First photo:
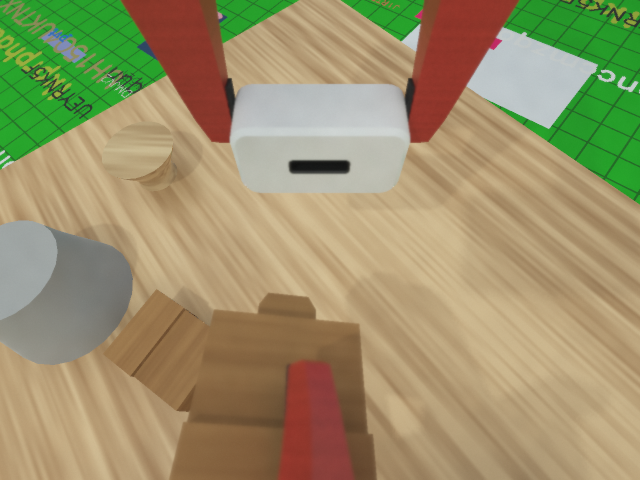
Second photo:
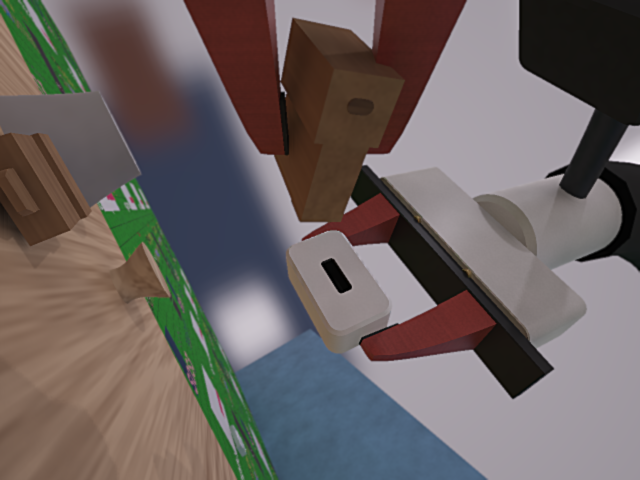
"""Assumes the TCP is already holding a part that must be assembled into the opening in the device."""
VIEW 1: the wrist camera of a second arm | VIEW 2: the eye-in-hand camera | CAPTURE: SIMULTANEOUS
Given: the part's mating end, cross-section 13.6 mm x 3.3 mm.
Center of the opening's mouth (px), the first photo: [319, 167]
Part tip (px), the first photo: [288, 297]
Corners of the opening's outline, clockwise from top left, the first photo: [290, 161], [348, 161], [347, 172], [291, 172]
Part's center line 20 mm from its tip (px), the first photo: [281, 375]
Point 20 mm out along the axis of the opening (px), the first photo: [319, 234]
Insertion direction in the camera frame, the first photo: [0.00, -0.89, 0.46]
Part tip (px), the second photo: [298, 210]
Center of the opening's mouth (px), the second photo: [336, 275]
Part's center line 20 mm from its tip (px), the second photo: [313, 156]
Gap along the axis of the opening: 32 mm
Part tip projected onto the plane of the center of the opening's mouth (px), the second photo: [302, 270]
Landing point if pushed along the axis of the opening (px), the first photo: [292, 189]

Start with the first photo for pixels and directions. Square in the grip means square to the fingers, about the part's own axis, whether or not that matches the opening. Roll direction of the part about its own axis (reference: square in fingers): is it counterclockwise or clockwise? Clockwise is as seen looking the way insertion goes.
Counterclockwise

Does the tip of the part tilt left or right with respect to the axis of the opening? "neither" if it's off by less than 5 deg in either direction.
neither

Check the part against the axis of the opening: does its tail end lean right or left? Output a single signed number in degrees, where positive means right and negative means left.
-1

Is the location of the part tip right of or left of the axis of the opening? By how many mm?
7 mm left

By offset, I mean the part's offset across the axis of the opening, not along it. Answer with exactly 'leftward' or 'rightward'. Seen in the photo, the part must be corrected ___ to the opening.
rightward

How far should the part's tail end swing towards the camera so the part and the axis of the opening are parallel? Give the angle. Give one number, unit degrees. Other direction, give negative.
-17

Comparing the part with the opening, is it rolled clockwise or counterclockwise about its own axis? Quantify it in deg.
10 deg clockwise

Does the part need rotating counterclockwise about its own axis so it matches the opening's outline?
Yes

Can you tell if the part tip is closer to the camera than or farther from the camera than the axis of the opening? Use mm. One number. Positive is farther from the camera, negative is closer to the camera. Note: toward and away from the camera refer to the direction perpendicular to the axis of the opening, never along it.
+11

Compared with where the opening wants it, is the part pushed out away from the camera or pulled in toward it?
Pushed out

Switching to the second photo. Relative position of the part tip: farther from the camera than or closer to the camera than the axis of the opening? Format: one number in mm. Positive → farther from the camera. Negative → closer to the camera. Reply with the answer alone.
+3

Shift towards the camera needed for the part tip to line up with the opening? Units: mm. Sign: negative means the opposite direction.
+3
